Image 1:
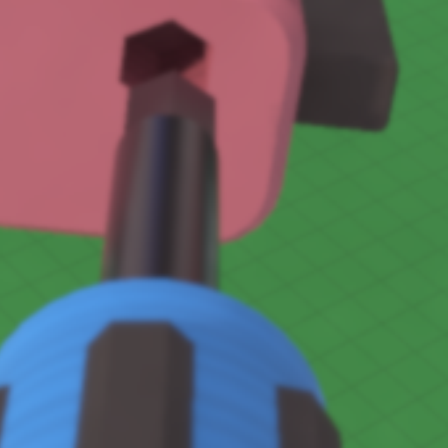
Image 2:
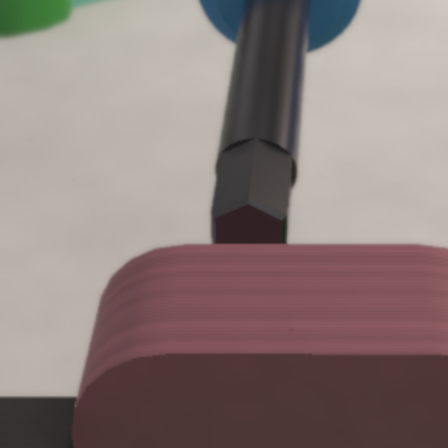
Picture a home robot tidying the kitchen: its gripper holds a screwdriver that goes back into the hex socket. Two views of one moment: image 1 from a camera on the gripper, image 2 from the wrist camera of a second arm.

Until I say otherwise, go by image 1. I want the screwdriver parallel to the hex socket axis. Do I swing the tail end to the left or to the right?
right

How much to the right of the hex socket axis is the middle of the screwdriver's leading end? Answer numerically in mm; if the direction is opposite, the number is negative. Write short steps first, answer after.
Tip at [169, 114], hex socket at [165, 64]
Gap along the axis ≈ 11.7 mm
Pushed straight in, it lands at [168, 50]
Its miss has a component of 2.6 px to the right
Scale that way ≈ 10.76 px/mm
Offset = 2.6 / 10.76 = 0.2 mm
Final answer: +0.2

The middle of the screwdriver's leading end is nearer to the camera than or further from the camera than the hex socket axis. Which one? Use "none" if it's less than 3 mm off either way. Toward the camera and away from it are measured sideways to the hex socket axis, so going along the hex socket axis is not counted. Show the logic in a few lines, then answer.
Image 1: tip at [169, 114], hex socket at [165, 64]
Image 2: tip at [248, 233], hex socket at [244, 320]
Let g be the gap along the axis, d the offset away from image 1's camera, and s the offset to the right in image 1
s ≈ 0.2 mm
In image 1 it looks 4.4 mm out along the axis: 0.48 g + 0.88 d = 4.4
In image 2 it looks 8.4 mm out along the axis: 0.62 g - 0.78 d + 0.05 s = 8.4
Solving: g = 11.8 mm, d = -1.4 mm
Final answer: none

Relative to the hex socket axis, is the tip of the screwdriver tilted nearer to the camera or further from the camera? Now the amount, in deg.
further, 6°
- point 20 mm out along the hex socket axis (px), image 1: [167, 178]
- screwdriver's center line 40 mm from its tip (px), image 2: [274, 26]
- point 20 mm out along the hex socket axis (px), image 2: [252, 200]
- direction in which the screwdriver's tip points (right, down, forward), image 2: [-0.06, 0.55, -0.83]
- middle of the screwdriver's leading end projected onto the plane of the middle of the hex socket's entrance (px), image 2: [243, 307]

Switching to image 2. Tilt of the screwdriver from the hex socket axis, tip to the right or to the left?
left

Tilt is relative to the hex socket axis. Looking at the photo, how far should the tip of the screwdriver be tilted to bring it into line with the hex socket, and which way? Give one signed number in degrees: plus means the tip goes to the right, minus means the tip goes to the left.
2°
